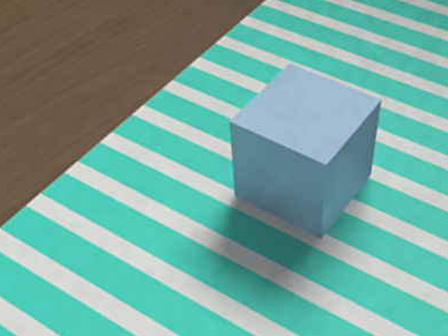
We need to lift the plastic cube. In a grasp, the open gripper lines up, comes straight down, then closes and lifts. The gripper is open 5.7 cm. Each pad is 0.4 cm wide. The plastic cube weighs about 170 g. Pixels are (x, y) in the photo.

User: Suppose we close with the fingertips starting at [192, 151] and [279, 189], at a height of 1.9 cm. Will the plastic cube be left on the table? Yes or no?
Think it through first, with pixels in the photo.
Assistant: Way in: a finger hits the plastic cube at [277, 140].
Answer: Yes
